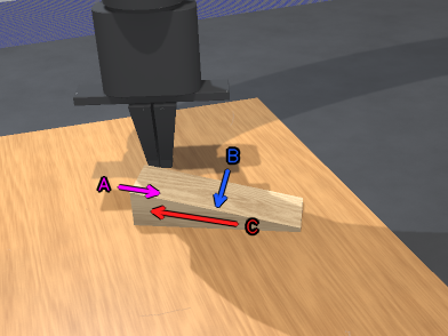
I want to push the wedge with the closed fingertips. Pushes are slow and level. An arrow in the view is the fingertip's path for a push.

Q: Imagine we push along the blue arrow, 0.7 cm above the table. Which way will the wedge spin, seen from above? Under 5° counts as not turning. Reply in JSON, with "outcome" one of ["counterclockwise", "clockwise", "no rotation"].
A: {"outcome": "clockwise"}
